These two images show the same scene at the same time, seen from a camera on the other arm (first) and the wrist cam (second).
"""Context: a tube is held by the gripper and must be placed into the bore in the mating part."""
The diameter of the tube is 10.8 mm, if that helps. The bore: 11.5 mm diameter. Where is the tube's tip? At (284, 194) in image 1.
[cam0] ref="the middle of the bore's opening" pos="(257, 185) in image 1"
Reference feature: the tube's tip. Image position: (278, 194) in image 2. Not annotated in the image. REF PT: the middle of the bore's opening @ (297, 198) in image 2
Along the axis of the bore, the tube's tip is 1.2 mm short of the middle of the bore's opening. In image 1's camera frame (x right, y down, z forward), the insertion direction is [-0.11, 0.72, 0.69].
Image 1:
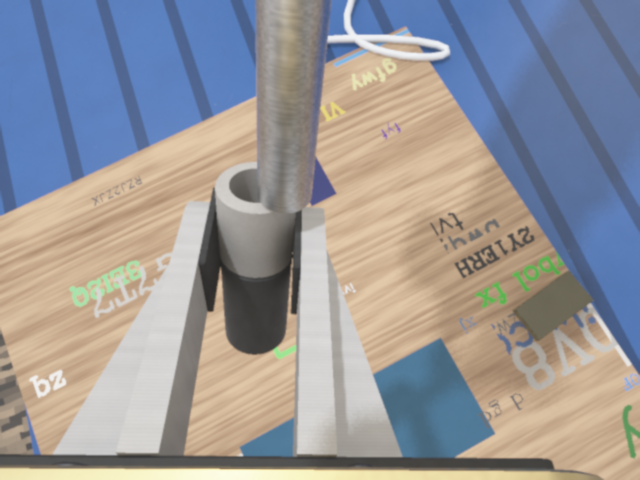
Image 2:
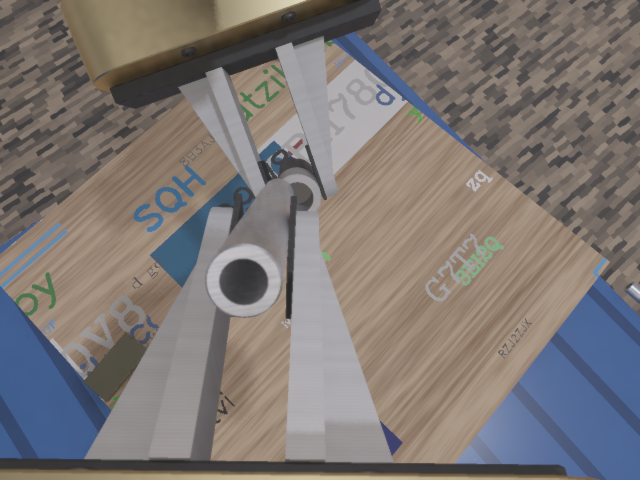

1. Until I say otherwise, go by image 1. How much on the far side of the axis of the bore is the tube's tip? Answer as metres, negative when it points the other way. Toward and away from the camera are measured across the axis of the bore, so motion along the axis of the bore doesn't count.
-0.0041
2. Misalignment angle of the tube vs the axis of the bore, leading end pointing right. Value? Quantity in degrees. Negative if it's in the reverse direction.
1
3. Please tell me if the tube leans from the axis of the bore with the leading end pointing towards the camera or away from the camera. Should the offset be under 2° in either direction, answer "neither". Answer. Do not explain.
Away
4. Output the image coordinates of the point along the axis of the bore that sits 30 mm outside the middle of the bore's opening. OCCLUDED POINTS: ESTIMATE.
(258, 39)
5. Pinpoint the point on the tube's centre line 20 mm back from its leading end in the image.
(288, 107)
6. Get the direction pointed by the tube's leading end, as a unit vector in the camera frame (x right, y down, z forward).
[-0.10, 0.67, 0.73]
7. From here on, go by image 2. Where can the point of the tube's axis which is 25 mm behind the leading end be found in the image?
(274, 204)
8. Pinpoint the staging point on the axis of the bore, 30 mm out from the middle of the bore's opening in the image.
(297, 217)
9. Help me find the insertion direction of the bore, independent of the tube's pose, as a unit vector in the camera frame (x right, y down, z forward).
[-0.06, -0.26, 0.96]
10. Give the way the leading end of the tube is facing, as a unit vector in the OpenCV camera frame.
[-0.05, -0.20, 0.98]
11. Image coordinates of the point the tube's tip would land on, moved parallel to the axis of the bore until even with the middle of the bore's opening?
(278, 193)
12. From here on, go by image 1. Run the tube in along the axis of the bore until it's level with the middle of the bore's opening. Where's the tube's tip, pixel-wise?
(284, 198)
